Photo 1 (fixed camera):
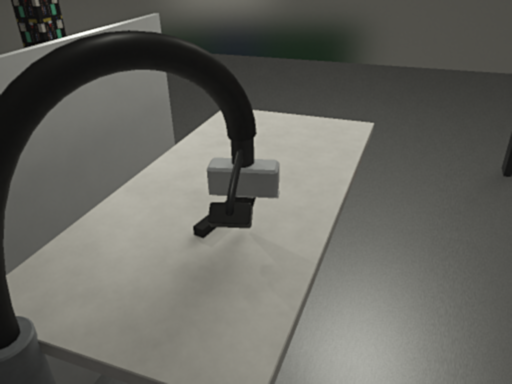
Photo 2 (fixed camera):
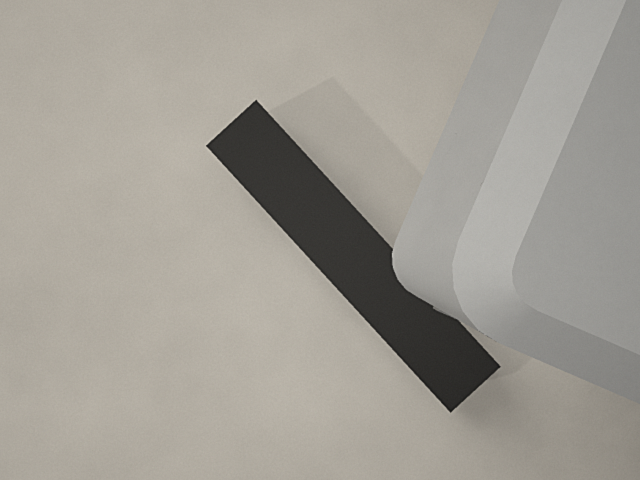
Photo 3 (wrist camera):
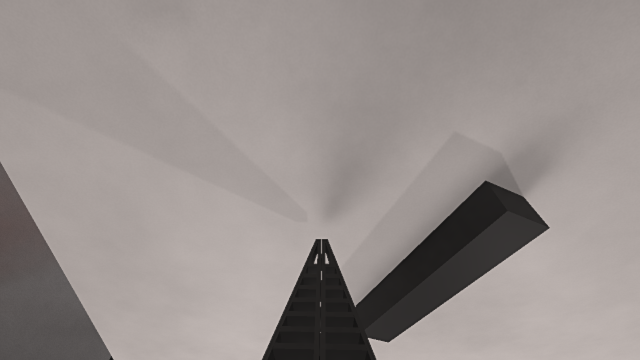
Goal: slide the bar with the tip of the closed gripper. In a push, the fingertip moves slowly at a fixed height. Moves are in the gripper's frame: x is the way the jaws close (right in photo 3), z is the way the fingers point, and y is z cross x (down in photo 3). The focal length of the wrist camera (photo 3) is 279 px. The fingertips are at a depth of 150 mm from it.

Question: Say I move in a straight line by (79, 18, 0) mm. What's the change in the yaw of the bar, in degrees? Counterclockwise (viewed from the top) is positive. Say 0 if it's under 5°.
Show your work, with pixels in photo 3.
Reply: The push goes from (321, 243) to (459, 265).
In photo 3, it goes mostly right.
The center of mass is at (427, 276).
The push's line passes above the center of mass.
Pushing right, above the center of mass, turns it clockwise.
Answer: -26

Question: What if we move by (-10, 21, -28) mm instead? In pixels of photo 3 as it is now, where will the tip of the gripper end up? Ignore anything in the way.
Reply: (301, 313)

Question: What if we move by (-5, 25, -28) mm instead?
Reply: (311, 317)
